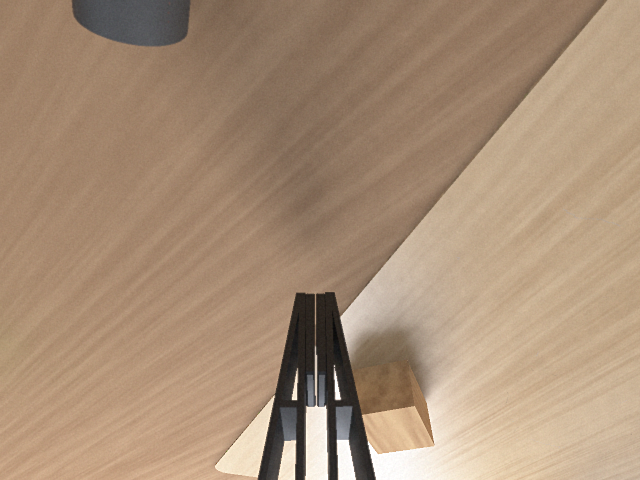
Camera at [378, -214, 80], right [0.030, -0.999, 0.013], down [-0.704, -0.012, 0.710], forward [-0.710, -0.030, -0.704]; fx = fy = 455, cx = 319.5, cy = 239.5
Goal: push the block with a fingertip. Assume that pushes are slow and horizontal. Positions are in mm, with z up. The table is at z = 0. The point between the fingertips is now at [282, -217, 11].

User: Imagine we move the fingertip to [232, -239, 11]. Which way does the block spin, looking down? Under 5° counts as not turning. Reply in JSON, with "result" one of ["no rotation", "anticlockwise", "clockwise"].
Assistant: {"result": "no rotation"}

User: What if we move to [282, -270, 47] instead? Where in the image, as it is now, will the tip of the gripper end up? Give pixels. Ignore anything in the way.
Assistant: [578, 456]

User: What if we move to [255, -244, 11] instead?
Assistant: [403, 365]

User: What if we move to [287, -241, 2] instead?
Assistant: [406, 274]
